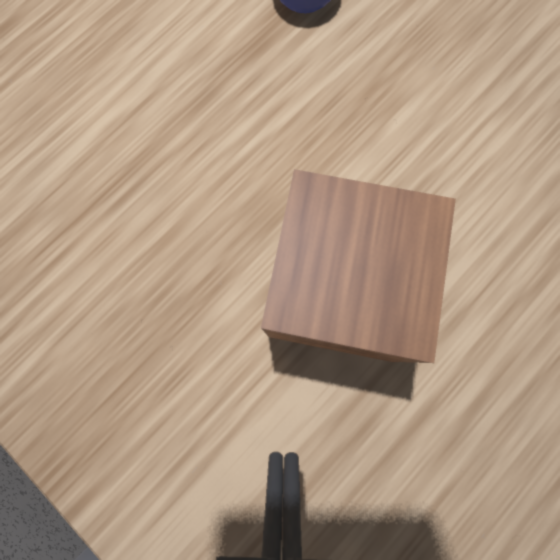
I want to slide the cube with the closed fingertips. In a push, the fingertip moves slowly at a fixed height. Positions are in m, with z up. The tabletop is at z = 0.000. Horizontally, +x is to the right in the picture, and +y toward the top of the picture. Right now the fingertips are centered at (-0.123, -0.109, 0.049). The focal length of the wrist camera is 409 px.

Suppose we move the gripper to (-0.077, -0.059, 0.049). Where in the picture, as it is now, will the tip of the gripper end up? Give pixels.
(408, 330)

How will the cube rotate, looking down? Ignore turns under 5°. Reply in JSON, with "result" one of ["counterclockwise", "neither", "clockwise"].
{"result": "counterclockwise"}
